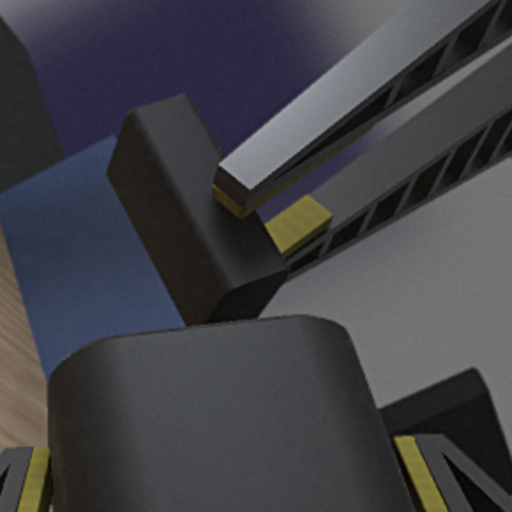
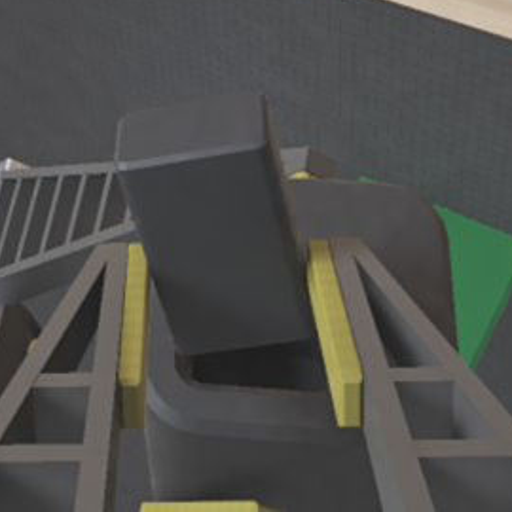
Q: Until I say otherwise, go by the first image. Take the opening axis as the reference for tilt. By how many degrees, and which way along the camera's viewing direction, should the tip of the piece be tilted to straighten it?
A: 17° toward the camera
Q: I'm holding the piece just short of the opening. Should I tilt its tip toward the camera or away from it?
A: Toward the camera.
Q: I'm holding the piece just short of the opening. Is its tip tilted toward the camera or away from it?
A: Away from the camera.
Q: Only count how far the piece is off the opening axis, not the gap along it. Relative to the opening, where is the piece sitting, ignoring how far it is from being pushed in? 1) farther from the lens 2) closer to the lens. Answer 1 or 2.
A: 2
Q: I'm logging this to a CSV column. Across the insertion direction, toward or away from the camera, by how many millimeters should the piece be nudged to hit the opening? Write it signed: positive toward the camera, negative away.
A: -1.2
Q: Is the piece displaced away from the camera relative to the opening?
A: No
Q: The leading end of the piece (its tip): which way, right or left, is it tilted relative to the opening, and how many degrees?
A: Right, 12°
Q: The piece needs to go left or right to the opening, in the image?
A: Left
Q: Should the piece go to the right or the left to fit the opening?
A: It should go to the left.
